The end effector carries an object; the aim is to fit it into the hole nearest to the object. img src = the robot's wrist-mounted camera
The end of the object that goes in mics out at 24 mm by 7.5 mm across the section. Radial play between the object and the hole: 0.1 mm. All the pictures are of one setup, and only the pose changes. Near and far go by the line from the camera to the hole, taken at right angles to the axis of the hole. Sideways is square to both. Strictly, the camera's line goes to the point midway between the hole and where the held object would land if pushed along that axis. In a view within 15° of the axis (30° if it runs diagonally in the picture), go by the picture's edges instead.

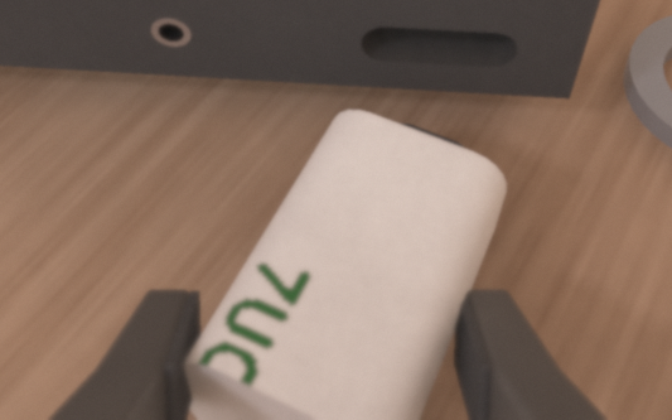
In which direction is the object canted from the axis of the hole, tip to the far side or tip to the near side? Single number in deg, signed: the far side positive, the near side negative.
4
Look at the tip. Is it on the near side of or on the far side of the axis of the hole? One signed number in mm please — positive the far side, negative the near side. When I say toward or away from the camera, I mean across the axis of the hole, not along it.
8.4
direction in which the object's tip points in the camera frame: [0.43, -0.63, 0.65]
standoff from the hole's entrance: 11.6 mm

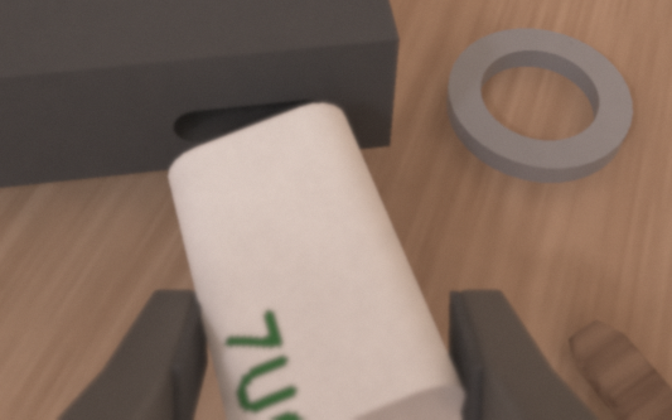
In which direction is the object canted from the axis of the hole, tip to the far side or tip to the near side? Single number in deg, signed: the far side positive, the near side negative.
0
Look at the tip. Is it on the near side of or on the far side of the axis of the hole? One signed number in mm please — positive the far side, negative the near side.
0.1
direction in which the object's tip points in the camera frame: [-0.31, -0.69, 0.66]
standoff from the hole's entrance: 1.1 mm

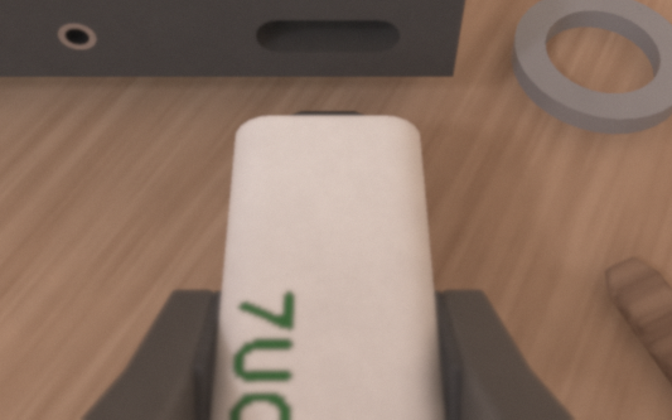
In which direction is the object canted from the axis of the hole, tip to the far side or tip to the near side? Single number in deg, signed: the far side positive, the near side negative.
0
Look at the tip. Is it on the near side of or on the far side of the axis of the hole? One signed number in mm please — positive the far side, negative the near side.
0.0
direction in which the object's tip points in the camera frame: [0.00, -0.73, 0.68]
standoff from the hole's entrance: 17.3 mm

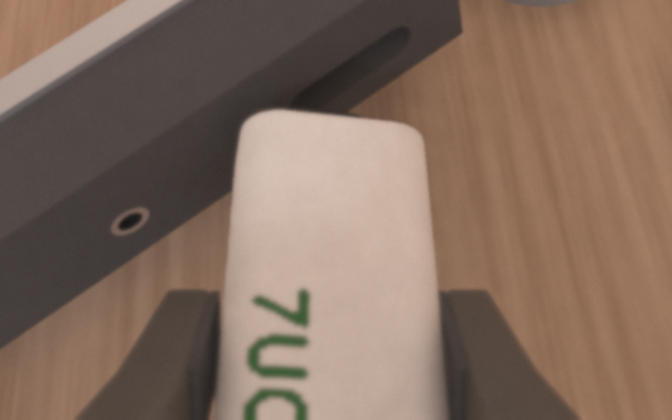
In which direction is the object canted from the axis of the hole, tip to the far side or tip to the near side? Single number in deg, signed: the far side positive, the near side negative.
17
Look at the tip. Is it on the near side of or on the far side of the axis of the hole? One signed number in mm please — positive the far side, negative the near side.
-5.0
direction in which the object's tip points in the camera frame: [0.00, -0.73, 0.68]
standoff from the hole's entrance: 6.6 mm

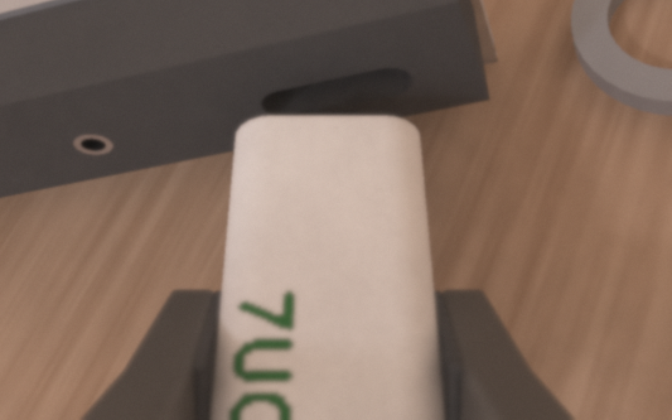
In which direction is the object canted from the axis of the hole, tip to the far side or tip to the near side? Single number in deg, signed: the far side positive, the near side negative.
6
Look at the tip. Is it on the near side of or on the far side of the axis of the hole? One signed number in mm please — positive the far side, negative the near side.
2.4
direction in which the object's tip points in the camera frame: [0.00, -0.73, 0.68]
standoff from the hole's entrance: 2.8 mm

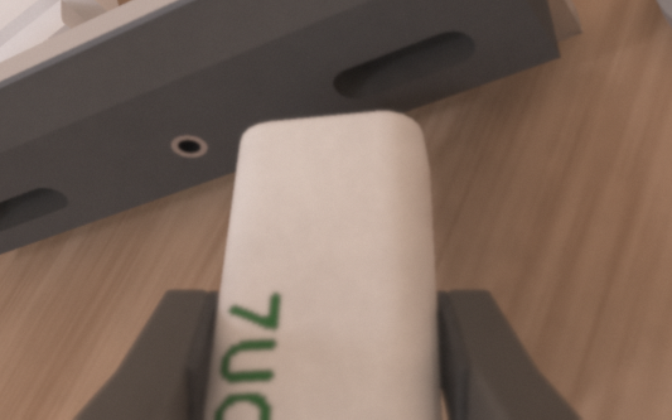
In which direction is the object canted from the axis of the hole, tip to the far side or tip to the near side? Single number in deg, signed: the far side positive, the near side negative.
1
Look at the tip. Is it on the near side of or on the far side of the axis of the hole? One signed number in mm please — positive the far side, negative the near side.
3.5
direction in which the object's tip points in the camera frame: [0.04, -0.72, 0.69]
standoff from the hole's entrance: 7.6 mm

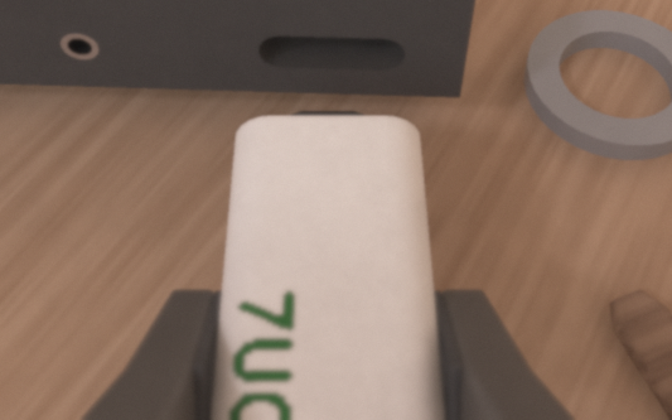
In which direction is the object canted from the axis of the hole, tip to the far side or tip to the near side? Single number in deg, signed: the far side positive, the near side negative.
0
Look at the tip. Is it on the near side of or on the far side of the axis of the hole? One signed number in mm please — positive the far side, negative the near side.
-0.1
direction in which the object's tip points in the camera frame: [0.00, -0.73, 0.68]
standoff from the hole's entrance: 13.6 mm

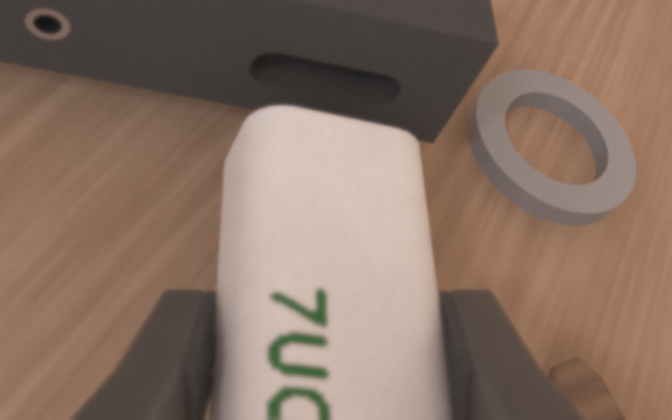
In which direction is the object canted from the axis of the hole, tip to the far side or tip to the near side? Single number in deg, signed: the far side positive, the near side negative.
0
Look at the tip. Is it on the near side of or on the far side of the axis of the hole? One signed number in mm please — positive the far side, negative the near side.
3.4
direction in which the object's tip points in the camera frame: [-0.03, -0.73, 0.68]
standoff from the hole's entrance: 4.6 mm
